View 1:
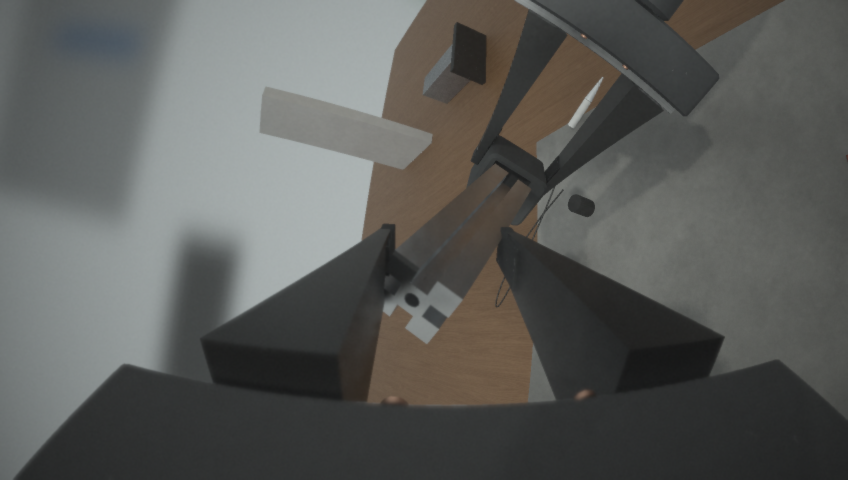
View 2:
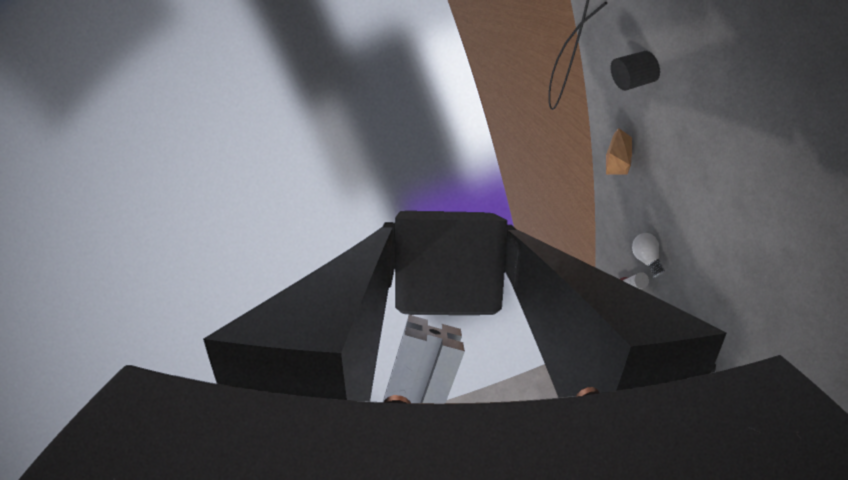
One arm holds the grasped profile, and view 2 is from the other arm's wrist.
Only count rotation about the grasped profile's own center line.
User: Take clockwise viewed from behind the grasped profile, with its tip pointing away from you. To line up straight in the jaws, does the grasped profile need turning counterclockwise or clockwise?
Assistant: Counterclockwise
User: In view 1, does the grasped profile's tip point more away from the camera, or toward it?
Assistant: Away
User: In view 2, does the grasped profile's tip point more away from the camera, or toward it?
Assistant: Toward
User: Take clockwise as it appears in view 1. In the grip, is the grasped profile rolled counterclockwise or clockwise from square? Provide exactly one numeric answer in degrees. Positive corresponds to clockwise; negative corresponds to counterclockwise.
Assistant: 26
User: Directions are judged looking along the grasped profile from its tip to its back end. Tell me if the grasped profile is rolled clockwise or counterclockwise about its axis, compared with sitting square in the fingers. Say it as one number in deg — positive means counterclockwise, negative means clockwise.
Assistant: 26
